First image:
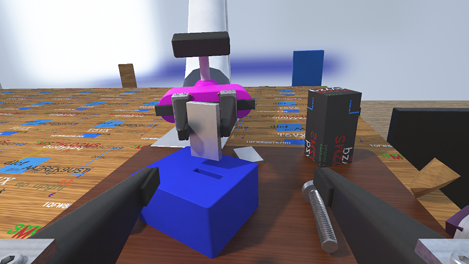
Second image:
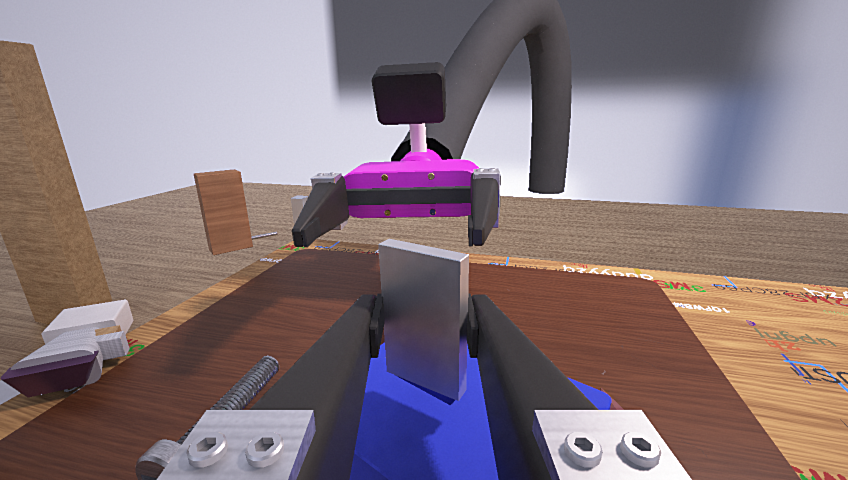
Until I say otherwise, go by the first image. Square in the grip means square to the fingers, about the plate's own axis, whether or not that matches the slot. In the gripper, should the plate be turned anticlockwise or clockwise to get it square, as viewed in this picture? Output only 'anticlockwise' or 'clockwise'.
anticlockwise
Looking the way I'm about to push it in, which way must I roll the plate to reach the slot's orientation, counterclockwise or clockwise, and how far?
Clockwise, 7°.
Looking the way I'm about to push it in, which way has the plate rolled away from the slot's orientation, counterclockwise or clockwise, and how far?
Counterclockwise, 7°.
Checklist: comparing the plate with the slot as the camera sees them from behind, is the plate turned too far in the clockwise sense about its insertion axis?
No
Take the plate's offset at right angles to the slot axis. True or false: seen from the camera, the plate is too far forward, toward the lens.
False
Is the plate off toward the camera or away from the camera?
away from the camera
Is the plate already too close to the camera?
No
